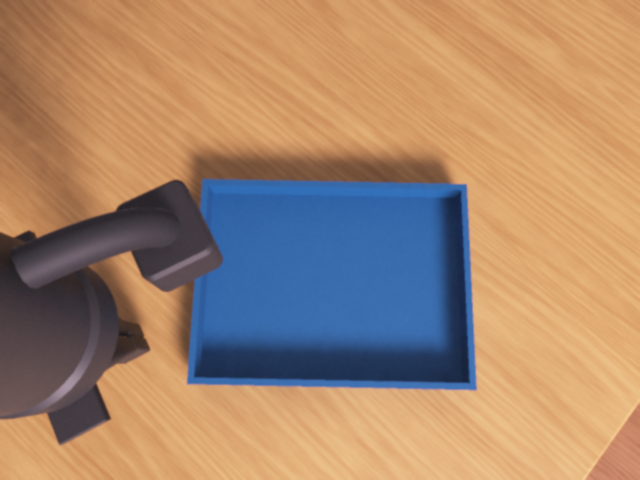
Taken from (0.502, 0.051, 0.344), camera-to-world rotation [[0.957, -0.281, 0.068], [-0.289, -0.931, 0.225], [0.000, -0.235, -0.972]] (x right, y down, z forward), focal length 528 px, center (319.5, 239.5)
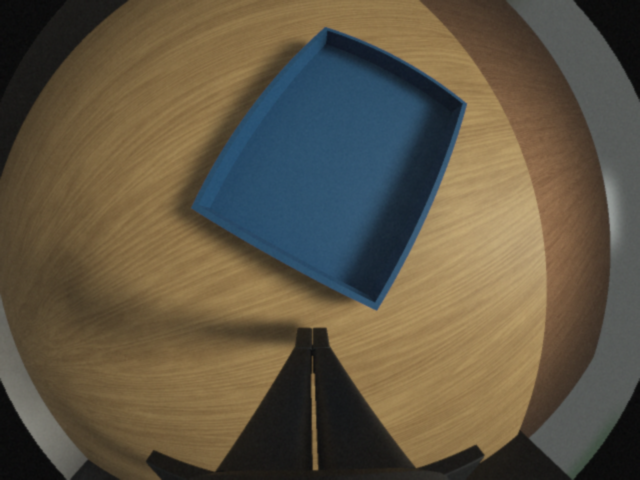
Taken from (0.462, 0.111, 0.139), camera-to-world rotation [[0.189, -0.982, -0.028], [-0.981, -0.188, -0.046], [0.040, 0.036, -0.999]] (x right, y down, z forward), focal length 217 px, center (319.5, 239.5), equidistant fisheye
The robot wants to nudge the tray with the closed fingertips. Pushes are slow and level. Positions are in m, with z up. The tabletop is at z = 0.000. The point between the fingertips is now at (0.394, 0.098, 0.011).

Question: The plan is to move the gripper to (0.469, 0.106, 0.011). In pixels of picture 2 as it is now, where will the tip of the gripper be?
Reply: (322, 222)

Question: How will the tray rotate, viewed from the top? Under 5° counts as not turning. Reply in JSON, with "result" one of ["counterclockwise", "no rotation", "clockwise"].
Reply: {"result": "no rotation"}

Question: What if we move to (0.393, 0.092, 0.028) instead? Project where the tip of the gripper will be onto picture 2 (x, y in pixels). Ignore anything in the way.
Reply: (323, 355)
